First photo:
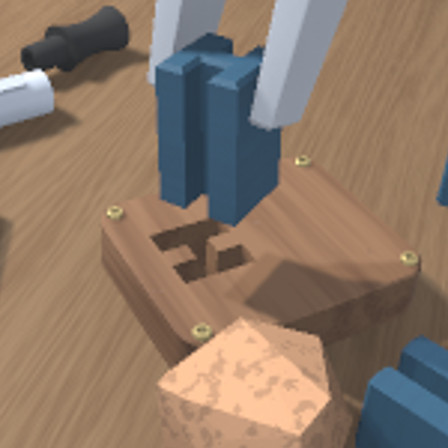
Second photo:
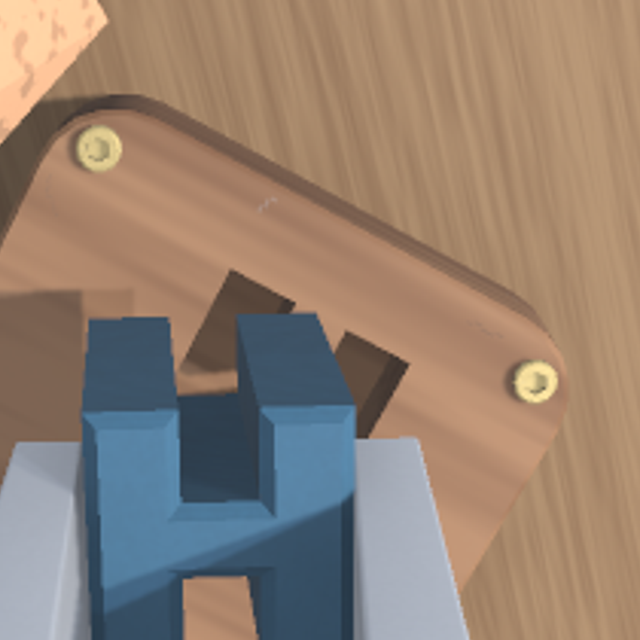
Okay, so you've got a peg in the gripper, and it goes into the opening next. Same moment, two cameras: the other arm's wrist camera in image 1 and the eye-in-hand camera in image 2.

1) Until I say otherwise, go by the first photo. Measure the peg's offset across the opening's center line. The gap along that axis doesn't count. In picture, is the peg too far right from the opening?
Yes

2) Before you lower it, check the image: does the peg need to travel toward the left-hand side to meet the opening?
Yes

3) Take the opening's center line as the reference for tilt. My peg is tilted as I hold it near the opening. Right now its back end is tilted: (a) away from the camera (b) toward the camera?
a

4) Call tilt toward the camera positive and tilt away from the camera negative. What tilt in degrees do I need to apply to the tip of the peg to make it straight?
-2°

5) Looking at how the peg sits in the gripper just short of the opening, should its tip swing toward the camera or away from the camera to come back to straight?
Its tip should swing 2° away from the camera.

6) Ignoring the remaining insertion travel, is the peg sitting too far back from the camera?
No.

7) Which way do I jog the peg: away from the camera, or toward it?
away

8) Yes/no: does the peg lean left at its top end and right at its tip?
yes

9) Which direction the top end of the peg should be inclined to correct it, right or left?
It should be inclined to the right.

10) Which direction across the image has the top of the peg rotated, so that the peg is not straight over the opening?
Left

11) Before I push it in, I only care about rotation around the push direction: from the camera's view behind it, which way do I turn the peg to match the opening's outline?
Clockwise
